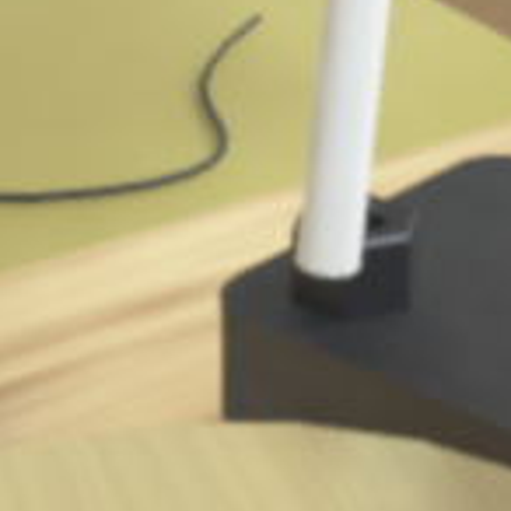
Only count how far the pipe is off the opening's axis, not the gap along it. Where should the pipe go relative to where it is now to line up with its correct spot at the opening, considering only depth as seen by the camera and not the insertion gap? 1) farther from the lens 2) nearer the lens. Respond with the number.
1

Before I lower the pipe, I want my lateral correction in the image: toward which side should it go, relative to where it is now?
The right.

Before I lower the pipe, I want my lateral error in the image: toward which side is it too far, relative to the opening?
The left.

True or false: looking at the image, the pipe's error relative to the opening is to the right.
False

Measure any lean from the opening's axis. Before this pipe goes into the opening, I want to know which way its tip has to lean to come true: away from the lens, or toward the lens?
Away from the lens

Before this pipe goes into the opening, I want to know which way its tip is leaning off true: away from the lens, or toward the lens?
Toward the lens

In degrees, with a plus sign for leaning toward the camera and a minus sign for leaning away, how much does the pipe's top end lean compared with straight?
-3°

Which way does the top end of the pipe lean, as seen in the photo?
Right

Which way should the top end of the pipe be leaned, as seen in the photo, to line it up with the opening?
Left
